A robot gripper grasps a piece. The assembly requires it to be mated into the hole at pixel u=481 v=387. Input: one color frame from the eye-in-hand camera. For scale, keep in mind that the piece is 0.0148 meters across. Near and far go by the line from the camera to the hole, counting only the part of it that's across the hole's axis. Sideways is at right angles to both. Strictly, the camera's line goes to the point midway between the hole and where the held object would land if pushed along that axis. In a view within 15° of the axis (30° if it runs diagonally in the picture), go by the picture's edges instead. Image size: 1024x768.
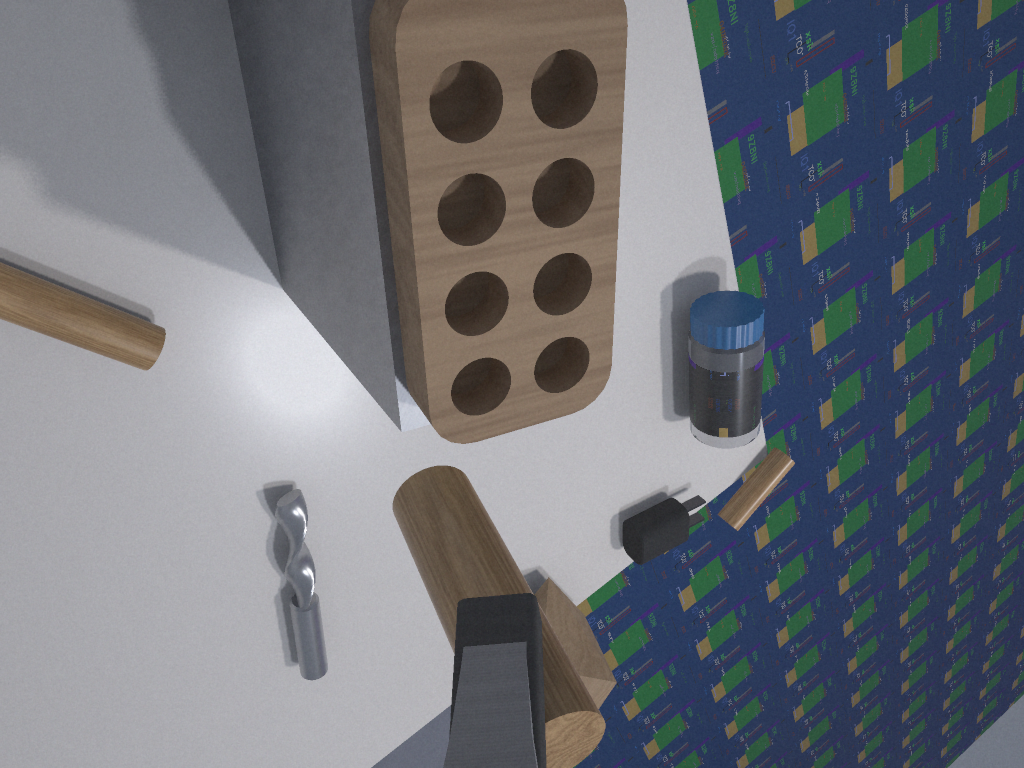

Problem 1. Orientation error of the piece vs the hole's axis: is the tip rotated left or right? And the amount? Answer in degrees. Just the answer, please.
4° right
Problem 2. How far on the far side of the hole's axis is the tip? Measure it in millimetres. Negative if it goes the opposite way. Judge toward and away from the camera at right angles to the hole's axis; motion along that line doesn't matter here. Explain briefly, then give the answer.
Tip at (432, 497), hole at (481, 387)
Gap along the axis ≈ 37.0 mm
Pushed straight in, it lands at (371, 399)
Its miss has a component of 54.8 px toward the camera
Scale that way ≈ 3.61 px/mm
Offset = 54.8 / 3.61 = 15.2 mm
Answer: -15.2
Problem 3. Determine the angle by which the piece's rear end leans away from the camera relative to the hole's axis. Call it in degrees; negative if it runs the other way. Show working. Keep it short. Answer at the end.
If it were straight, the piece would be seen about 42° from end-on
It's seen about 46° from end-on
Its rear end leans 46 - 42 = 4° away from the camera, so its tip points toward the camera
Answer: 4
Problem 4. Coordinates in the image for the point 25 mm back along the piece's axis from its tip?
(482, 599)
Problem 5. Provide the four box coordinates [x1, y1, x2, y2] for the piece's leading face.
[392, 465, 469, 528]
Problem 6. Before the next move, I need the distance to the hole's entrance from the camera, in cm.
18.7 cm
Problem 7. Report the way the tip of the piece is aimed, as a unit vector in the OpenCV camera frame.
[-0.39, -0.54, 0.74]
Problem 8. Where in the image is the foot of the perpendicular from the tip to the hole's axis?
(557, 475)
